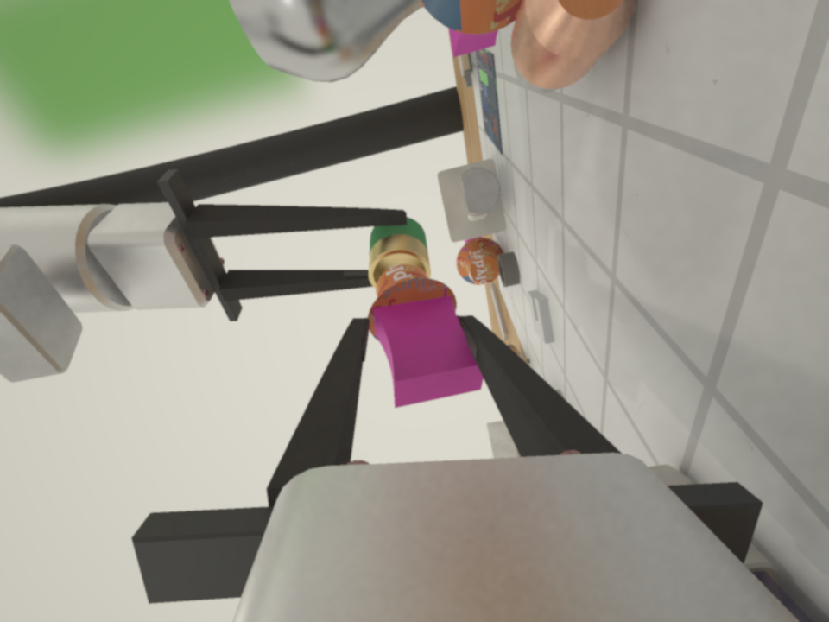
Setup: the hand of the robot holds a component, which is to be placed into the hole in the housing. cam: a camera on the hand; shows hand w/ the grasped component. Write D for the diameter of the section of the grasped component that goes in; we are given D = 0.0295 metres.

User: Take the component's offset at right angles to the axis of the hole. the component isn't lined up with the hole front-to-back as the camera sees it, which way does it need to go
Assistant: back, away from the camera

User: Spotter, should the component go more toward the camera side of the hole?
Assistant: No

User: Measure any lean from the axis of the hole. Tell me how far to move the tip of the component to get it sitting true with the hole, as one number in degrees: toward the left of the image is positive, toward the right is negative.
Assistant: -11.4°

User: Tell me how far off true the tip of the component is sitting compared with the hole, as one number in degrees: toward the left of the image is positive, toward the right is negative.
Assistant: 11.4°

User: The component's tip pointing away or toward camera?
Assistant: away

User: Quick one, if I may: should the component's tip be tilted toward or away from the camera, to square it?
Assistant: Toward

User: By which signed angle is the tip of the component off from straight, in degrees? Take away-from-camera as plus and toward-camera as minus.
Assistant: +2.2°
